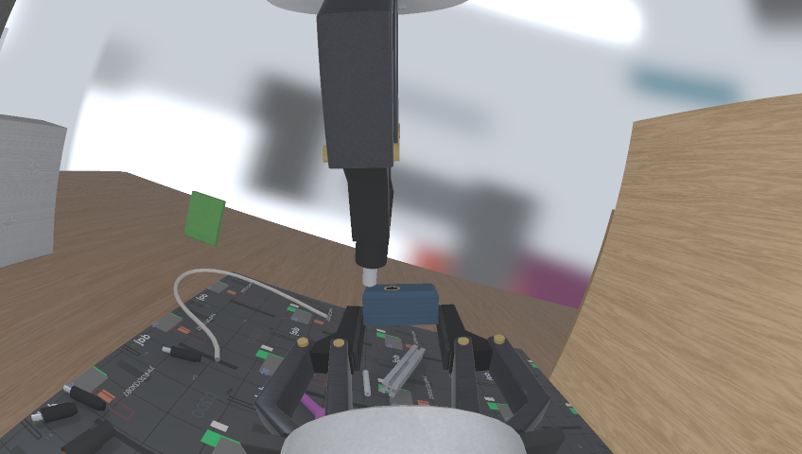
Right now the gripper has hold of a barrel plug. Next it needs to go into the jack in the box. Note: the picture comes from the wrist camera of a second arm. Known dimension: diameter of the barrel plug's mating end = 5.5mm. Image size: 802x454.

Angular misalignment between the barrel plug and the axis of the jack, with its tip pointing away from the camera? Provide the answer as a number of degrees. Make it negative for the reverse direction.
20
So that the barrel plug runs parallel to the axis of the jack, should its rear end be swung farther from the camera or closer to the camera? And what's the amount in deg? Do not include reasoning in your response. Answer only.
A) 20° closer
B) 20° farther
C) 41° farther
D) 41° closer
B
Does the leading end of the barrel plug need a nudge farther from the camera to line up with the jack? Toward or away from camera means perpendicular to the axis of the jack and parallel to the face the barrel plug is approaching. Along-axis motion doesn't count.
yes
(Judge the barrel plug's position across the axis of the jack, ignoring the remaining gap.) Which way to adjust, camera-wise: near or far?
Far.
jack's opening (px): (391, 288)
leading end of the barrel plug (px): (369, 284)
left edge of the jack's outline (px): (385, 288)
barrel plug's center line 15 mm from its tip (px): (371, 251)
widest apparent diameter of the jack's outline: 12 px
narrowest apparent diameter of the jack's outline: 3 px
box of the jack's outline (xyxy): [385, 286, 398, 289]
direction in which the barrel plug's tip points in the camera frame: [-0.11, 0.91, 0.40]
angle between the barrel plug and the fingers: 6°
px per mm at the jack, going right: 2.1
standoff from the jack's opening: 8.1 mm
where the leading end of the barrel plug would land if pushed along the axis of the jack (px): (369, 303)
